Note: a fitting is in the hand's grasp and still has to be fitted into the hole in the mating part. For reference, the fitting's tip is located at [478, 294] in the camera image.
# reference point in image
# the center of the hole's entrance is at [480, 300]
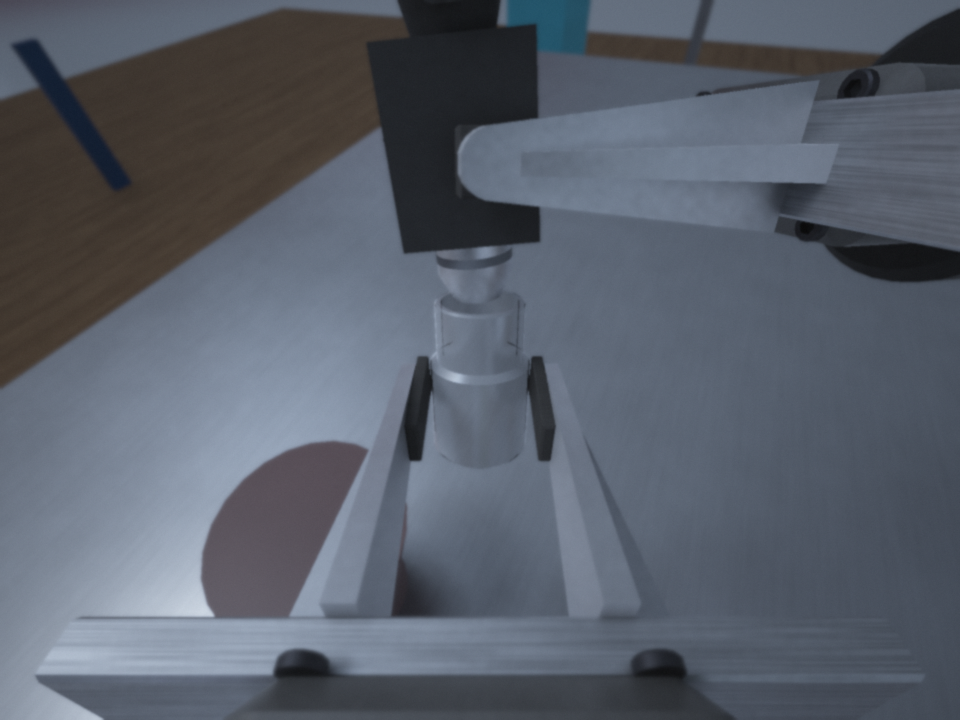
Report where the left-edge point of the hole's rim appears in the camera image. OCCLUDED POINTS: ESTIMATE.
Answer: [440, 300]

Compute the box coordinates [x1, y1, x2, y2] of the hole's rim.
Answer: [440, 288, 519, 314]

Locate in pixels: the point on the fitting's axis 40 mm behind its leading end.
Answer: [453, 33]

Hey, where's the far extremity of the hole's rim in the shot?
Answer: [479, 288]

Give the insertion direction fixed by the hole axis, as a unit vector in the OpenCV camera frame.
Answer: [0.00, 0.90, 0.44]

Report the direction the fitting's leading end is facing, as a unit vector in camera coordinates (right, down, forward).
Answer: [0.09, 0.86, 0.50]

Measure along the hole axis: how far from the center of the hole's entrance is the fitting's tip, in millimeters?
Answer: 2 mm

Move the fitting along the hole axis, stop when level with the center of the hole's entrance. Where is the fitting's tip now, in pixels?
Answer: [478, 306]

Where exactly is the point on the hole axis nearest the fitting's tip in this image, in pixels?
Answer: [480, 289]

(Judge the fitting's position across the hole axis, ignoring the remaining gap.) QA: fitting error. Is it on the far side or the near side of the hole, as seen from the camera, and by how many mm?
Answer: Near side, 3 mm

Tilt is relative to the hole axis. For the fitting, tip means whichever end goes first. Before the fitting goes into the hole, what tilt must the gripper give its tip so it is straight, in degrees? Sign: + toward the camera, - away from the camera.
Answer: +4°

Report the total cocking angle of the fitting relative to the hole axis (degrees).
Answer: 6 degrees
